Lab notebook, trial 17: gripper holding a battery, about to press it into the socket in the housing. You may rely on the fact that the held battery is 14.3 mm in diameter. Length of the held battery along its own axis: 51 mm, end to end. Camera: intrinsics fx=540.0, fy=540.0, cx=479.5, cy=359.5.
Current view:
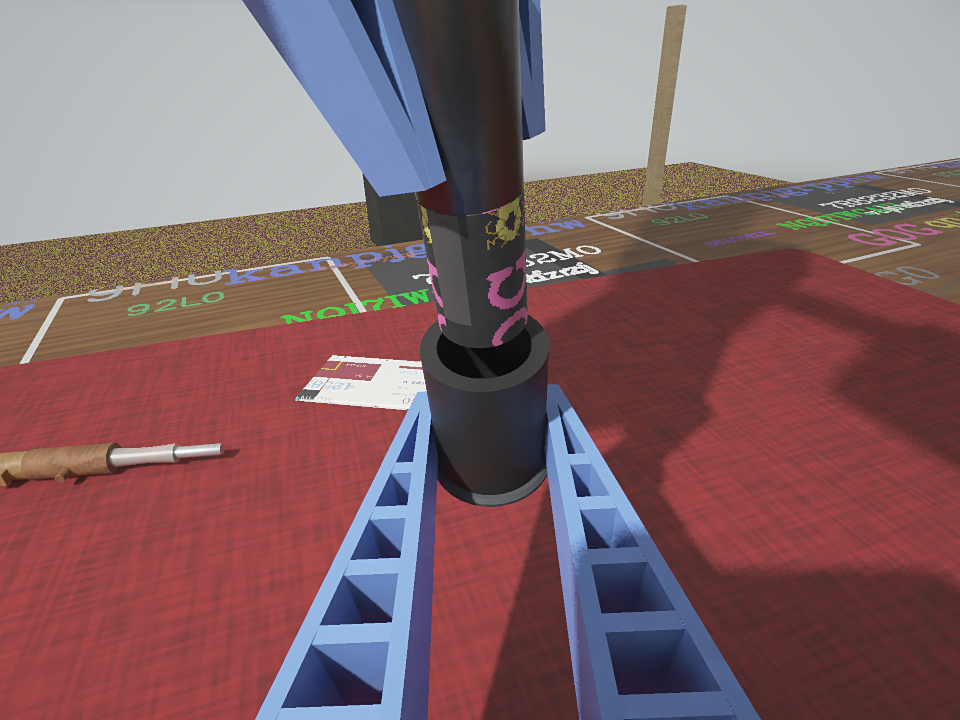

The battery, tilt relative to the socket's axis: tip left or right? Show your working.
Tip at [483, 318]
30 mm back along its center line: [463, 132]
If it were straight, that would be at [470, 129]
The difference has a component of 7.4 px left
At about 8.19 px/mm, that's 7.4 / 8.19 = 0.9 mm
Its back end leans asin(0.9 / 30) = 2° that way, so its tip points right
Answer: right

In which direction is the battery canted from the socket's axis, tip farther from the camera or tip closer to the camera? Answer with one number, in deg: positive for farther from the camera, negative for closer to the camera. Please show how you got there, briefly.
Tip at [483, 318]
30 mm back along its center line: [463, 132]
If it were straight, that would be at [470, 129]
The difference has a component of 2.7 px closer to the camera
At about 3.14 px/mm, that's 2.7 / 3.14 = 0.9 mm
Its back end leans asin(0.9 / 30) = 2° that way, so its tip points farther from the camera
Answer: 2

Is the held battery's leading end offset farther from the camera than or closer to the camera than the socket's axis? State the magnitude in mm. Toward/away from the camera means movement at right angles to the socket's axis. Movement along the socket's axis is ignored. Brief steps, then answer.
Tip at [483, 318], socket at [484, 344]
Gap along the axis ≈ 2.2 mm
Pushed straight in, it lands at [483, 329]
Its miss has a component of 15.2 px farther from the camera
Scale that way ≈ 4.09 px/mm
Offset = 15.2 / 4.09 = 3.7 mm
Answer: farther, 3.7 mm
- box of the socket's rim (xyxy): [436, 314, 531, 378]
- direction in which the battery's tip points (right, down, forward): [0.08, 0.70, 0.71]
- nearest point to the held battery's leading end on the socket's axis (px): [483, 334]
